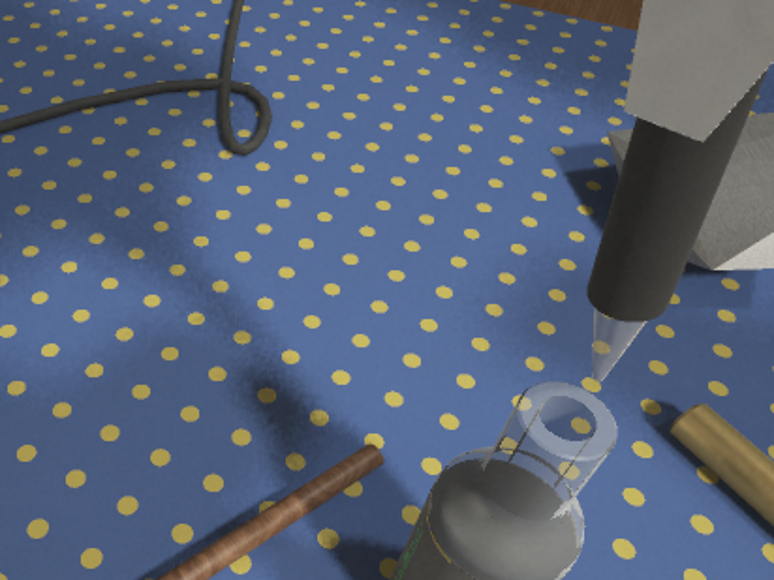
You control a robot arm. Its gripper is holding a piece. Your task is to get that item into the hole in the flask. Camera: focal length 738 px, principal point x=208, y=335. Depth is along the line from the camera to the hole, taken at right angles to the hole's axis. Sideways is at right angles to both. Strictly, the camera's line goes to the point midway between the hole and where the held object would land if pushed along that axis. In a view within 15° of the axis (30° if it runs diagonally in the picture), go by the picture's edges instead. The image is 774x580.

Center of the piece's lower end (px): x=597, y=378
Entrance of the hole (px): x=567, y=418
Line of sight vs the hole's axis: 42°
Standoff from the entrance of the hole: 0.13 cm
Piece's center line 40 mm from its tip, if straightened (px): x=730, y=174
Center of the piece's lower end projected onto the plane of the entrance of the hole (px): x=594, y=383

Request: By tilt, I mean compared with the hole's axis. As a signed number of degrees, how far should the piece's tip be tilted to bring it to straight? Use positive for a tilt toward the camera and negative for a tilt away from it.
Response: +7°

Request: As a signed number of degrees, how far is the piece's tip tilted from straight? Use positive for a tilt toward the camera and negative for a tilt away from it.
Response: -7°

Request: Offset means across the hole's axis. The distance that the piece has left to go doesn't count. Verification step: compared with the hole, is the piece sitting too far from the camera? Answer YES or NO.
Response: YES

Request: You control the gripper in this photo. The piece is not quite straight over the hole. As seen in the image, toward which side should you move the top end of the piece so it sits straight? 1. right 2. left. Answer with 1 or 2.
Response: 1

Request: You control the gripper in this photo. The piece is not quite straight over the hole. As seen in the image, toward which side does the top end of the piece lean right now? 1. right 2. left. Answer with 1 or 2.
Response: 2
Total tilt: 10°
